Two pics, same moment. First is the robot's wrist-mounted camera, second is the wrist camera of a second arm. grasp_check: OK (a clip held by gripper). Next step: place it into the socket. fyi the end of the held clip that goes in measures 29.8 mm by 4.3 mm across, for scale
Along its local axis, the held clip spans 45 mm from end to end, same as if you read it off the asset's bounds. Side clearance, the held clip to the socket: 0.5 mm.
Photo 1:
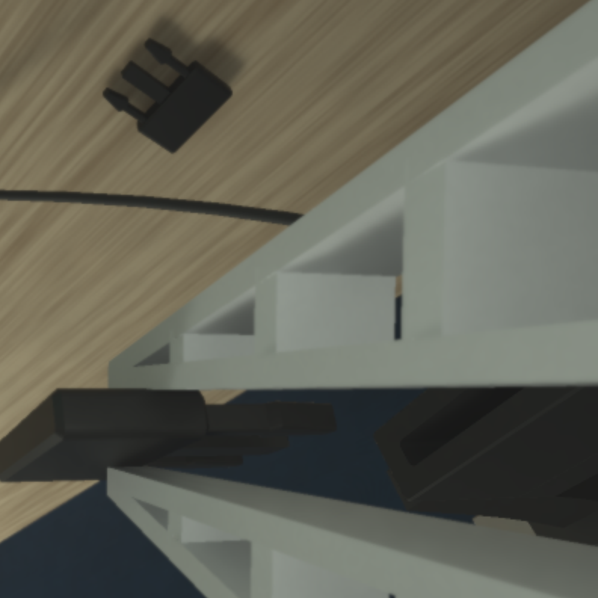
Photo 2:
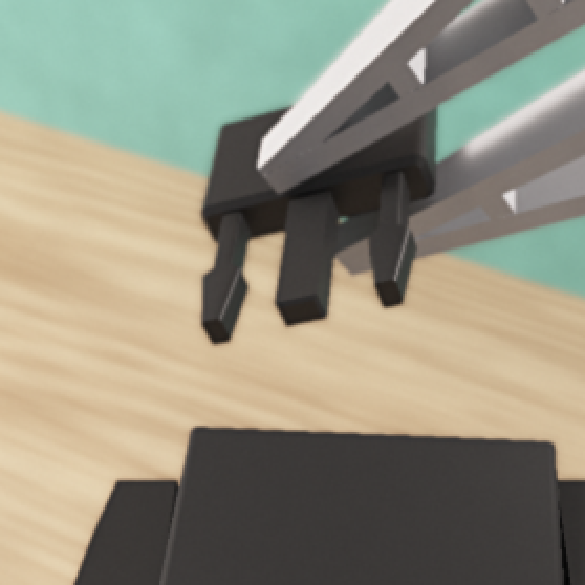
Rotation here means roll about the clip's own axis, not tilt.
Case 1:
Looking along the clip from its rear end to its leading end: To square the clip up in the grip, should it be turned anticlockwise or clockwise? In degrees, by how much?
clockwise, 18 degrees
